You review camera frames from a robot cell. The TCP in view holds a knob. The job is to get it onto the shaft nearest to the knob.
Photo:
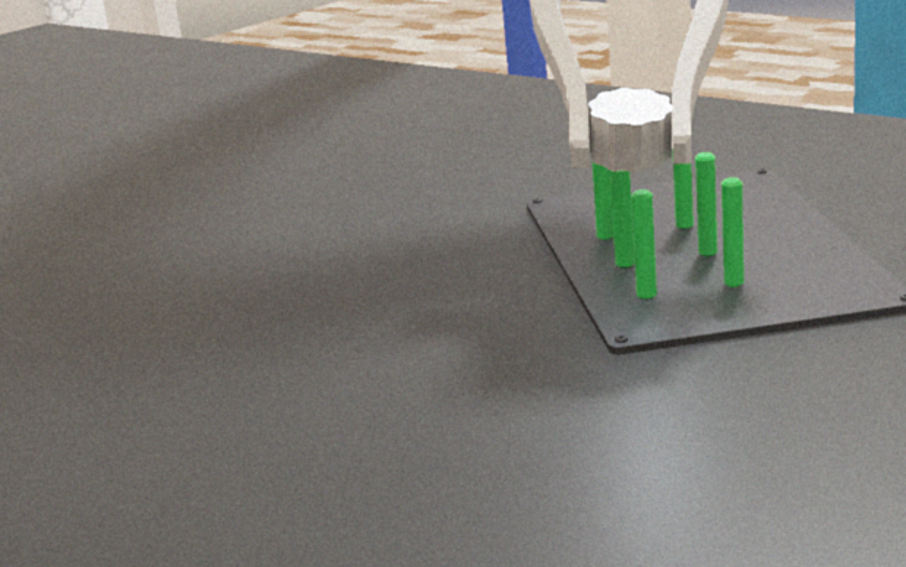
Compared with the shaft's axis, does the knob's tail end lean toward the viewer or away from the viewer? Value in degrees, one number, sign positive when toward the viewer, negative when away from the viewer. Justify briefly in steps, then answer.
If it were straight, the knob would be seen about 73° from end-on
It's seen about 64° from end-on
Its tail end leans 73 - 64 = 9° toward the viewer, so its lower end points away from the viewer
Answer: 9
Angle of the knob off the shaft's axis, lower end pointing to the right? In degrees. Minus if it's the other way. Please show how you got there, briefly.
Lower end at [630, 153]
20 mm back along its center line: [630, 107]
If it were straight, that would be at [627, 104]
The difference has a component of 2.8 px to the right
At about 2.53 px/mm, that's 2.8 / 2.53 = 1.1 mm
Its tail end leans asin(1.1 / 20) = 3° that way, so its lower end points to the left
Answer: -3
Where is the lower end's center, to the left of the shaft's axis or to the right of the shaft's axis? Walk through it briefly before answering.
Lower end at [630, 153], shaft at [641, 192]
Gap along the axis ≈ 17.0 mm
Pushed straight on, it lands at [632, 193]
Its miss has a component of 9.5 px to the left
Scale that way ≈ 2.46 px/mm
Offset = 9.5 / 2.46 = 3.9 mm
Answer: left
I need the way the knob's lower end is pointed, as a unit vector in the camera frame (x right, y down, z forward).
[0.02, 0.82, 0.57]
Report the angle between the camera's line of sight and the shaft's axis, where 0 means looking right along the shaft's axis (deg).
72
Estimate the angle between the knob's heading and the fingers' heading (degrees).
66
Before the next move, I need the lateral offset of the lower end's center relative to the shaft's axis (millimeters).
4.2
